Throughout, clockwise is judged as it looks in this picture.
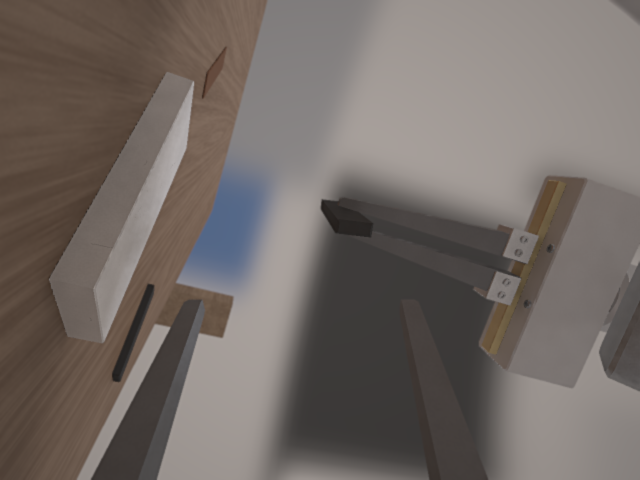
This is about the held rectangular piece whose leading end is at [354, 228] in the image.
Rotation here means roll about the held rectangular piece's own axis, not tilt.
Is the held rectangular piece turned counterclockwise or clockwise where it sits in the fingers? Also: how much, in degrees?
counterclockwise, 10°
